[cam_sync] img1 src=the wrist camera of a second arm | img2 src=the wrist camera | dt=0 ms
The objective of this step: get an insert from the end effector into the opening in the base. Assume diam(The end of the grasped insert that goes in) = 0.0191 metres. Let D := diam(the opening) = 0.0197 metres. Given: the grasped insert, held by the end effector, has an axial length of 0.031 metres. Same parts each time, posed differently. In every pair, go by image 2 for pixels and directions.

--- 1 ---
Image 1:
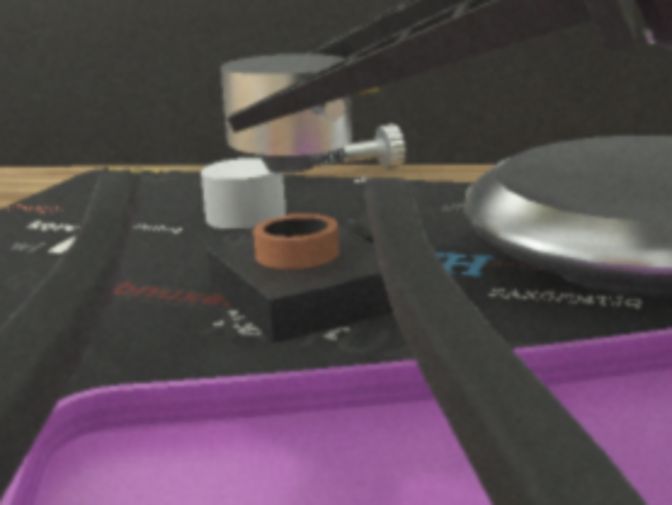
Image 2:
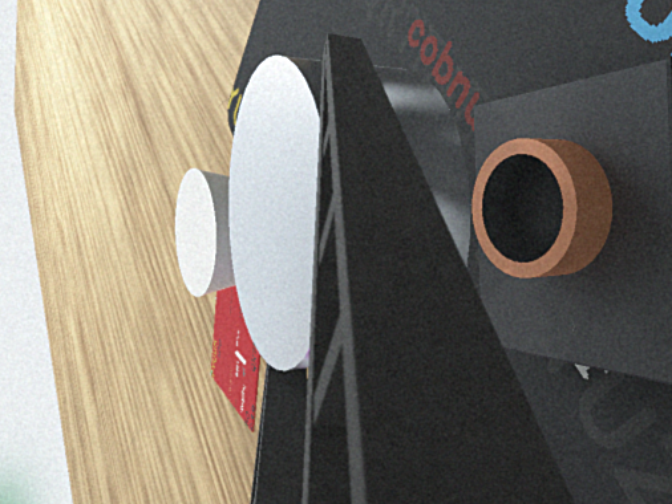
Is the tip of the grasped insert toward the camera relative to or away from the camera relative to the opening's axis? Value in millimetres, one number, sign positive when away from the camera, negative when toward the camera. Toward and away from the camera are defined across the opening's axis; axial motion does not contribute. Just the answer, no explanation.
0.0

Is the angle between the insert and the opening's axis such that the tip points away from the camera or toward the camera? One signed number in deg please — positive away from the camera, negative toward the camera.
0

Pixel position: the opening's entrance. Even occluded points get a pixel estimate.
(519, 208)

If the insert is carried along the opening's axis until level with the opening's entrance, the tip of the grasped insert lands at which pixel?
(519, 207)

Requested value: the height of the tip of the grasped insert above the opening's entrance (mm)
18.2 mm

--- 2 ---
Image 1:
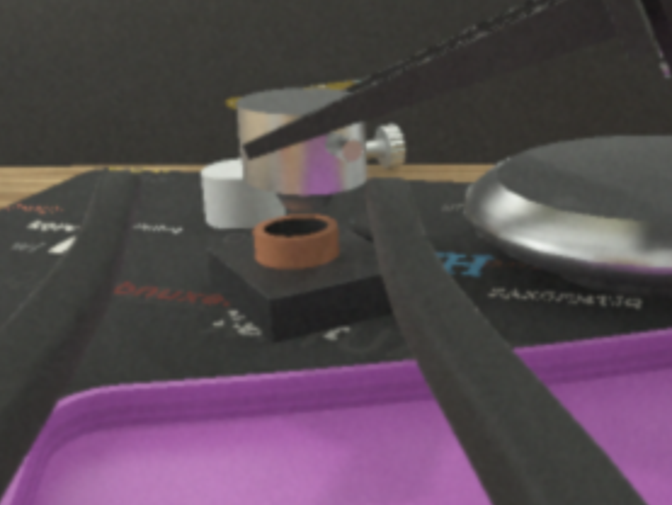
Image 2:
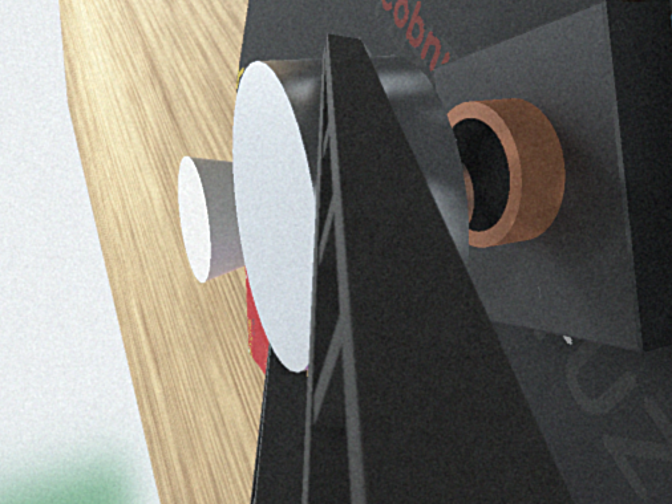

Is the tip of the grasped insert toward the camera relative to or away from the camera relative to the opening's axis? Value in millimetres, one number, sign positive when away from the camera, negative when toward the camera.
-2.8

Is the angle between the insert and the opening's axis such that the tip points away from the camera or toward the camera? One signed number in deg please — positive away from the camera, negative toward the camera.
0

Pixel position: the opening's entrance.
(472, 175)

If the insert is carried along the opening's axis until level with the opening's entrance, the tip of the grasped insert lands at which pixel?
(484, 188)

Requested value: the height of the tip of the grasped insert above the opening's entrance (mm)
7.4 mm

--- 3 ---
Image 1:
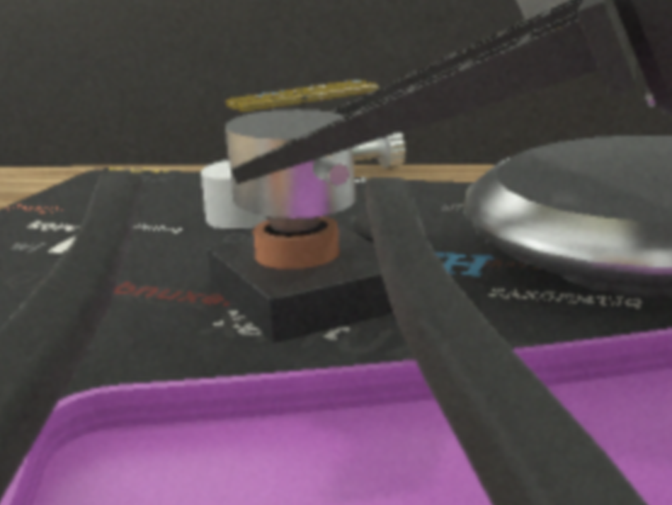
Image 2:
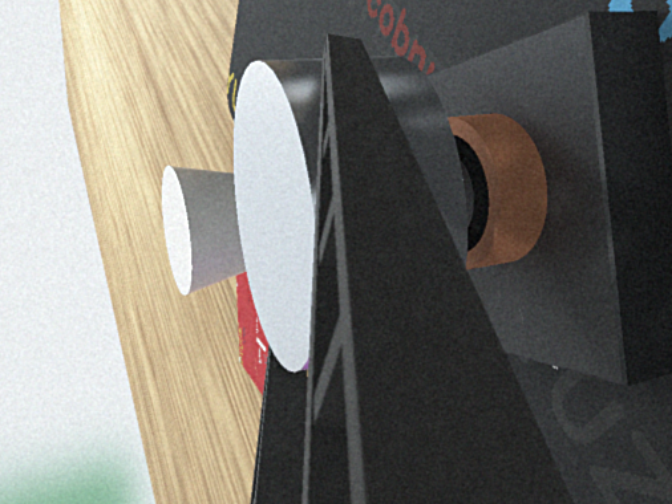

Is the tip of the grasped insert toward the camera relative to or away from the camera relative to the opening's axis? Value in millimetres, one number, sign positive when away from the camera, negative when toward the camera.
0.0

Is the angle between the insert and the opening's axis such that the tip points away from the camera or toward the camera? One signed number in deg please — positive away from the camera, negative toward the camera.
0

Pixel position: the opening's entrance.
(451, 194)

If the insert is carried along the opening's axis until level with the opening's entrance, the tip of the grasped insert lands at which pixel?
(451, 194)

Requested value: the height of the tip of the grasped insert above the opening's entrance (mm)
0.7 mm

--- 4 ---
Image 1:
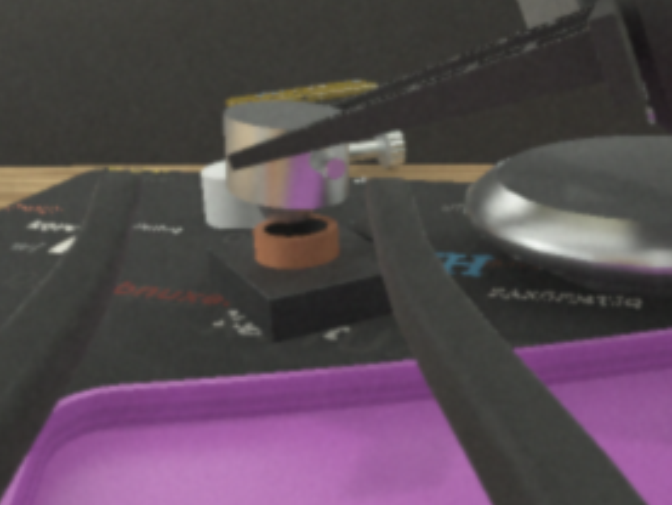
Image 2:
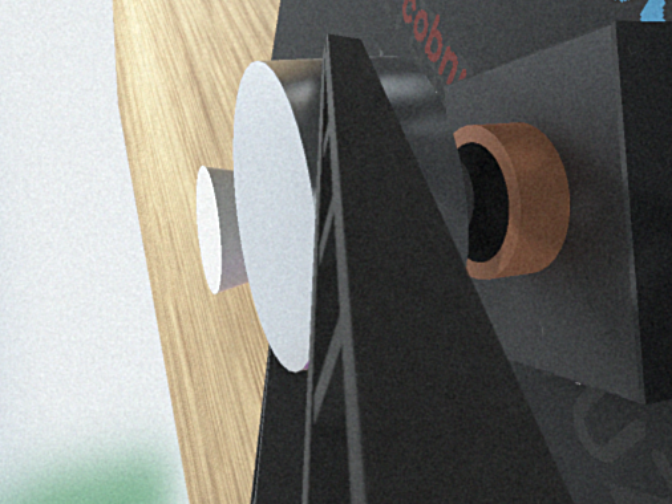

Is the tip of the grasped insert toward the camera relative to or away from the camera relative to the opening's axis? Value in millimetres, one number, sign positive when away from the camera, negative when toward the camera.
1.9

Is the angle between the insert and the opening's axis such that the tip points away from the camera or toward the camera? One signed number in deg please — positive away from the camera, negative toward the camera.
4

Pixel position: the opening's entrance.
(473, 202)

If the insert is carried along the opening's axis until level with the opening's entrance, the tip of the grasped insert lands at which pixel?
(465, 192)

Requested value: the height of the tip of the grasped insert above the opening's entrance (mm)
3.4 mm
